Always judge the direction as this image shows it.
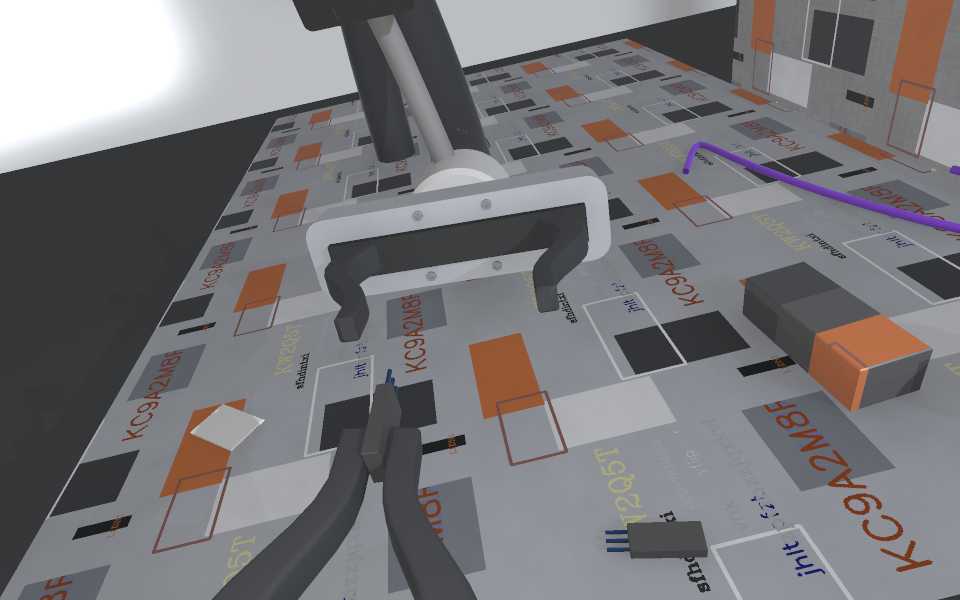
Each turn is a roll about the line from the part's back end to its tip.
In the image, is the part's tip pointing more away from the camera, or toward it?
Away
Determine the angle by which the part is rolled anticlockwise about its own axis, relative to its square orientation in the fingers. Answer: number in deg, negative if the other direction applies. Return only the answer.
9.5
